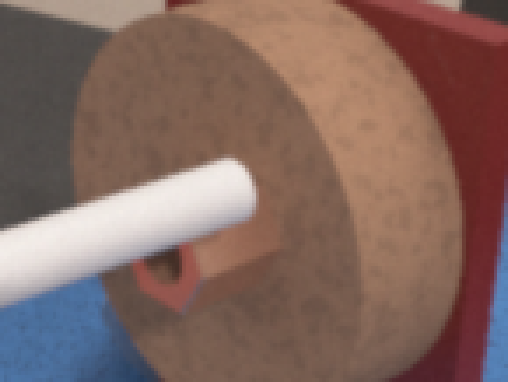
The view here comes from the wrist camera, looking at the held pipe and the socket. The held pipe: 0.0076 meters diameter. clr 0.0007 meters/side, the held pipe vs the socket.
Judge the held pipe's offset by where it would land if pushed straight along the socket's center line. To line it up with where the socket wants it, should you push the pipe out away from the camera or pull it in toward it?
Push out
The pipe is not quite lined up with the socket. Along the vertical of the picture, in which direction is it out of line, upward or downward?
Upward
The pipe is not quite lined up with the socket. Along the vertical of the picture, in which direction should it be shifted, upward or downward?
Downward
